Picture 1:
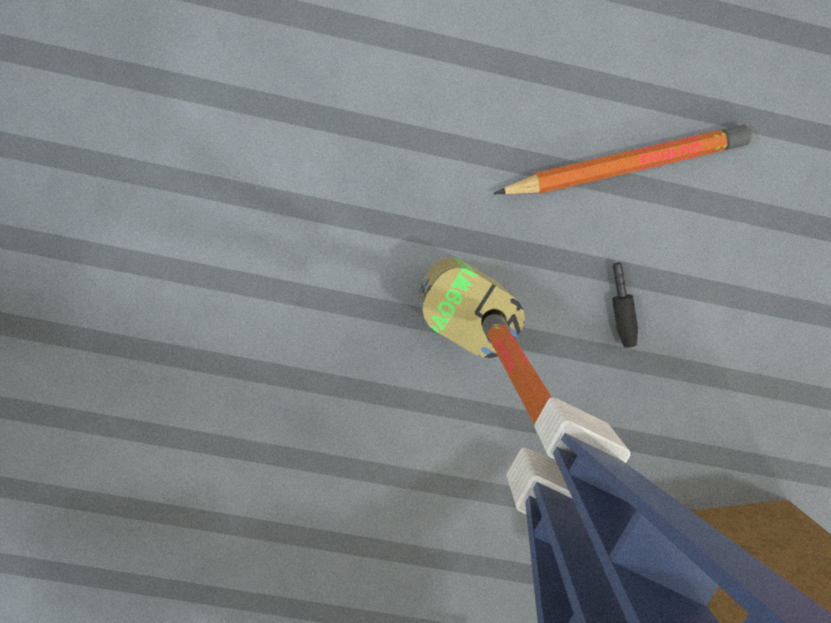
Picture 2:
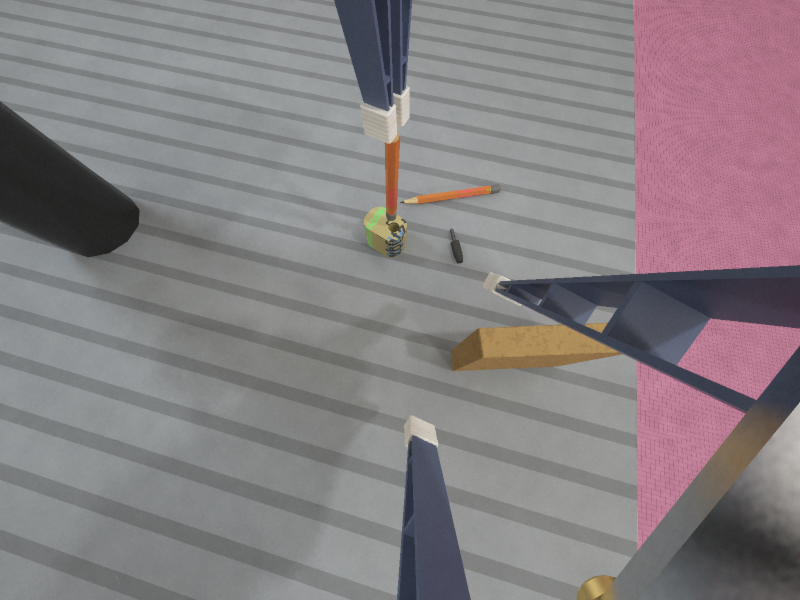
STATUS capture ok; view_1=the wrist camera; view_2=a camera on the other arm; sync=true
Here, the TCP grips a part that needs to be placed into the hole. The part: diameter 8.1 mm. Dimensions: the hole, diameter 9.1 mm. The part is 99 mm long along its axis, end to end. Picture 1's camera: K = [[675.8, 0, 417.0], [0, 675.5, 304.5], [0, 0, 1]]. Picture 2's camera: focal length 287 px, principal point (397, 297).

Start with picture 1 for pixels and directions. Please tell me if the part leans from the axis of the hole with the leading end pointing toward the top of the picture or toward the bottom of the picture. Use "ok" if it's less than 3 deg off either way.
Up

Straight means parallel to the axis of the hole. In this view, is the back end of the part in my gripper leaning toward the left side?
No

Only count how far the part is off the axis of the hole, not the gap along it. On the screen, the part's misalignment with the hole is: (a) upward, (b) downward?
(a) upward

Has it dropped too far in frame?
No

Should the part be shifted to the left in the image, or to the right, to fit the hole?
It should be shifted to the right.
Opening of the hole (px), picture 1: (494, 321)
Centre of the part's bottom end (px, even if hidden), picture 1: (493, 324)
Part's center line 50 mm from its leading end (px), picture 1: (527, 384)
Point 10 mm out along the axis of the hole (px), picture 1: (498, 328)
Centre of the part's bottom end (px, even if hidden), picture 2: (391, 217)
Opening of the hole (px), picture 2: (393, 227)
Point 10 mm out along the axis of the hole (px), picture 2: (393, 219)
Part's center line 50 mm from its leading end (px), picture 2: (391, 177)
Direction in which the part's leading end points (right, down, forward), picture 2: [-0.03, 0.23, 0.97]
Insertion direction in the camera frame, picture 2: [-0.01, 0.33, 0.95]
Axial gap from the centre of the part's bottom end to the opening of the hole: 11.5 mm
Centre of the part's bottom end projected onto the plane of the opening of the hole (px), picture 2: (391, 225)
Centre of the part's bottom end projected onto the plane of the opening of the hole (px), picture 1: (488, 317)
